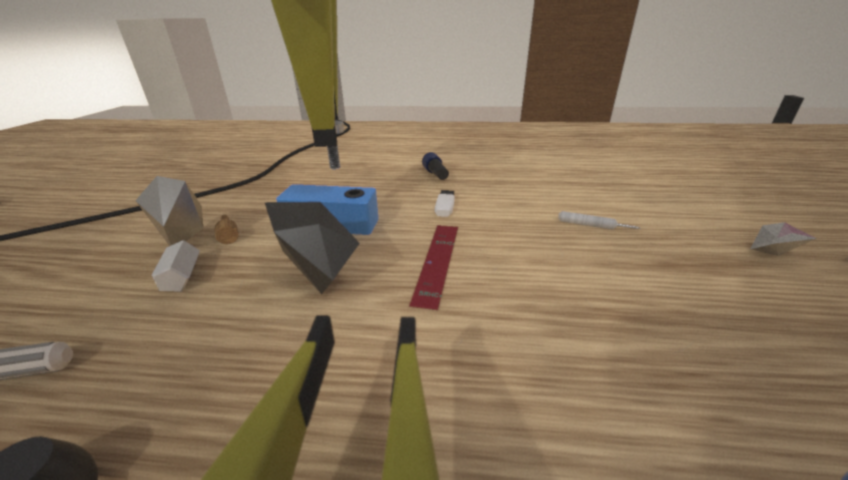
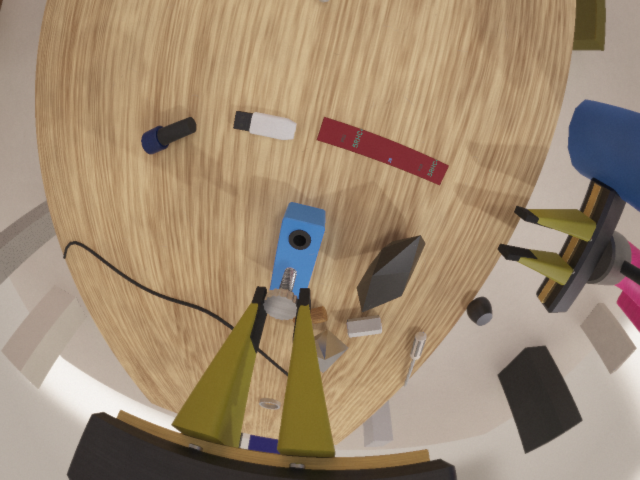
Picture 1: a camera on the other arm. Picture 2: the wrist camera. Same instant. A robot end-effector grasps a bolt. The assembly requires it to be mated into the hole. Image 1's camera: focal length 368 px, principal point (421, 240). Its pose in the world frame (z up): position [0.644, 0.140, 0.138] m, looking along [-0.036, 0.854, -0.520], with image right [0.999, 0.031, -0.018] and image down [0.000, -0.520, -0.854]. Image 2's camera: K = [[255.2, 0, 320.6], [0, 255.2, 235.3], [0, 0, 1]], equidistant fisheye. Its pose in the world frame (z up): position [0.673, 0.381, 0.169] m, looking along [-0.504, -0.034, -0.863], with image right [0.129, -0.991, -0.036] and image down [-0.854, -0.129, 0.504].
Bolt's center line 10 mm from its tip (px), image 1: (333, 154)
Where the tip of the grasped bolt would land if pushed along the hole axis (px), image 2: (294, 255)
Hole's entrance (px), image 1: (354, 192)
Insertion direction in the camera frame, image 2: [0.04, -0.50, 0.86]
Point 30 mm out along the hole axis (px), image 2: (293, 268)
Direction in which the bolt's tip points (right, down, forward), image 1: [0.03, 0.88, 0.48]
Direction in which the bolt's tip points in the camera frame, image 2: [0.08, -0.51, 0.86]
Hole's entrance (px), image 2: (299, 240)
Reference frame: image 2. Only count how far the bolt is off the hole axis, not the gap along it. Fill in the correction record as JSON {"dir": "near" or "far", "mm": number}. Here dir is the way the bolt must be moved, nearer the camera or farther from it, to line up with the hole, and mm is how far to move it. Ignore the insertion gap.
{"dir": "near", "mm": 12.4}
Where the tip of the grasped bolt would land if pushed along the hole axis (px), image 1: (338, 191)
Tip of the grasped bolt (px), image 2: (290, 272)
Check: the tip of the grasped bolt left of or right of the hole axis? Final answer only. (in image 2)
Left
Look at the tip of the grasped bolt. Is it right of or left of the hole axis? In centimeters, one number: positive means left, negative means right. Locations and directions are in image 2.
0.14
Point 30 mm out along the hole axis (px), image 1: (349, 152)
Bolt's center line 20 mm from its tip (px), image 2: (284, 294)
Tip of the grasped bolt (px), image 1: (335, 167)
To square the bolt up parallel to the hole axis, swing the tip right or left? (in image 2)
Left
